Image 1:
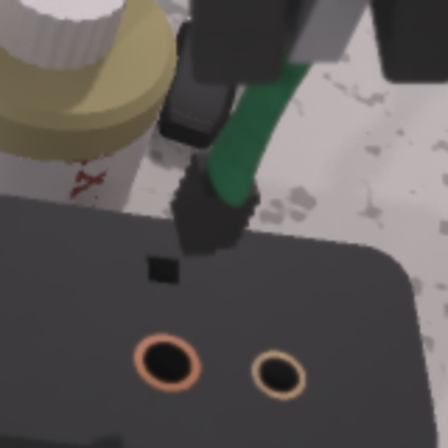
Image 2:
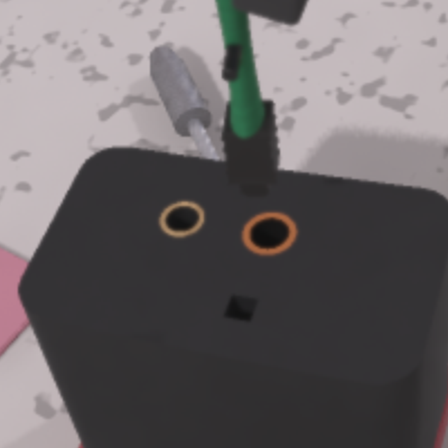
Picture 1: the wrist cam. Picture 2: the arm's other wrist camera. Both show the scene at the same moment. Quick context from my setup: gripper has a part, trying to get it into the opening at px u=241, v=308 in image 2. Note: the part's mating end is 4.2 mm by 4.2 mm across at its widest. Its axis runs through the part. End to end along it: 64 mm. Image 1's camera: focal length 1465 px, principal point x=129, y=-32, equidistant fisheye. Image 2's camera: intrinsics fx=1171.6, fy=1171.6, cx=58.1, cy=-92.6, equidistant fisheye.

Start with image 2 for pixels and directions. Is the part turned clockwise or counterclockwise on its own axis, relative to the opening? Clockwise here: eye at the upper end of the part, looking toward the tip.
counterclockwise
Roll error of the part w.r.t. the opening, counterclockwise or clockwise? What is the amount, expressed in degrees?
12° counterclockwise
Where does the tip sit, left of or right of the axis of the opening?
right
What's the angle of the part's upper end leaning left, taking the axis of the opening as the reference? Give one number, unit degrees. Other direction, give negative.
-1
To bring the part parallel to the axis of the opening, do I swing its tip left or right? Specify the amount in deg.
1° right
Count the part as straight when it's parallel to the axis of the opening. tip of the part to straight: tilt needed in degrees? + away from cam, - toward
+3°
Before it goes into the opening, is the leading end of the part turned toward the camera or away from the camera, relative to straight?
toward
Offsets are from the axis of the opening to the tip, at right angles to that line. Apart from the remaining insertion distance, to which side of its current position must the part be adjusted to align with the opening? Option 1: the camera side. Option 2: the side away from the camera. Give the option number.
1
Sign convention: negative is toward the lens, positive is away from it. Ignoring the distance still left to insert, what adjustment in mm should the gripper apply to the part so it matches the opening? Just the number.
-8.6
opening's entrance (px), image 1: x=163, y=270
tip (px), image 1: x=191, y=247
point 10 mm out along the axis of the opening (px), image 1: x=182, y=226
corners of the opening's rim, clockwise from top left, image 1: x=147, y=255, x=178, y=259, x=179, y=285, x=148, y=280
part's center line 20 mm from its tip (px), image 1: x=238, y=152
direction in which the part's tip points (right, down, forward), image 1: [-0.24, 0.70, 0.67]
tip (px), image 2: x=257, y=190
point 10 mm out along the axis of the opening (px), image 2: x=234, y=271
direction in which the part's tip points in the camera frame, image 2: [0.19, 0.84, 0.50]
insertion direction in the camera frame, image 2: [0.22, 0.81, 0.55]
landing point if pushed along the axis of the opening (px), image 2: x=268, y=260
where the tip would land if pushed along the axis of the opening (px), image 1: x=155, y=327
